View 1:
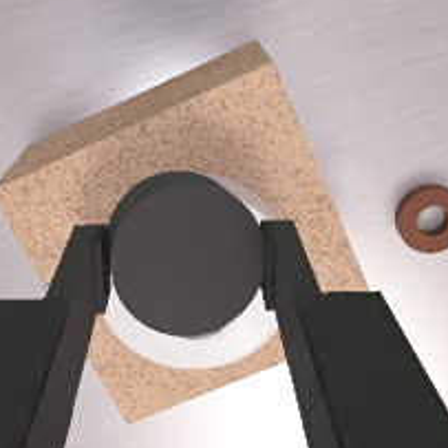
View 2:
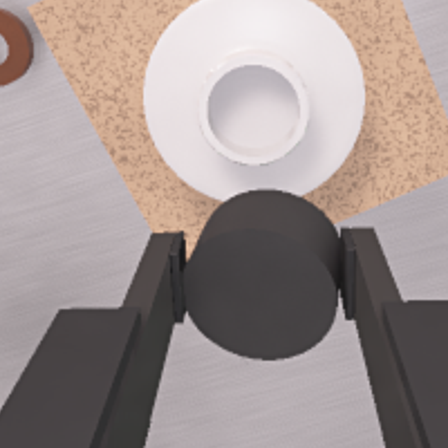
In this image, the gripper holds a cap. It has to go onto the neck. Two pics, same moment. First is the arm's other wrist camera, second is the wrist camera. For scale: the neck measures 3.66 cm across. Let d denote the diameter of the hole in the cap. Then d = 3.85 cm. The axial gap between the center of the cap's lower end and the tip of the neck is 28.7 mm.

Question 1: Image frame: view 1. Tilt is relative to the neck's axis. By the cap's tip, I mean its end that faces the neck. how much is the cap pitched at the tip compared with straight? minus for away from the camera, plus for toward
-8°
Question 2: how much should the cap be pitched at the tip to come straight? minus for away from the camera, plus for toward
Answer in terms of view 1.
+8°
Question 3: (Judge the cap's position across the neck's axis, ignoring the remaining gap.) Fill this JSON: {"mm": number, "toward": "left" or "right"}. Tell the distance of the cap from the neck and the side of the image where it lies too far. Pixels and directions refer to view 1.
{"mm": 5.8, "toward": "left"}
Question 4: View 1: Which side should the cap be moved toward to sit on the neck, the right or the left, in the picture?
right
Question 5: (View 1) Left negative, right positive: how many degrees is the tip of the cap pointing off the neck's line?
-9°
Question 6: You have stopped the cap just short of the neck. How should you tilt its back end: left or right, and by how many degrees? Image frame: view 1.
Left, 9°
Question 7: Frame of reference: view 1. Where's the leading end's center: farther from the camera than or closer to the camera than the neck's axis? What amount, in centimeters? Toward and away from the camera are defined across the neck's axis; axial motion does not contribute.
3.67 cm closer
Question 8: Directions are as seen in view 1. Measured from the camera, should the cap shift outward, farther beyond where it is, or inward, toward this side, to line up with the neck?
Outward
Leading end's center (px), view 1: (177,240)
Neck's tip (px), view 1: (194,303)
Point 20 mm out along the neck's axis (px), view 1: (195,332)
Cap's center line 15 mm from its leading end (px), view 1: (185,253)
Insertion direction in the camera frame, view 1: [0.00, -0.33, 0.94]
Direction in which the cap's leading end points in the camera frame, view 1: [-0.17, -0.18, 0.97]
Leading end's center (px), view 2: (271,253)
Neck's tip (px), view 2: (253,111)
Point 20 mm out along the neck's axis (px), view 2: (252,126)
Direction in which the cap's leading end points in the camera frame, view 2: [0.16, -0.46, 0.87]
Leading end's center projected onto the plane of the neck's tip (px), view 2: (271,219)
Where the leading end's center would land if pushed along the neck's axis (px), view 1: (178,207)
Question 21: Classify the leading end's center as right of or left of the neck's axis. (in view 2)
Right
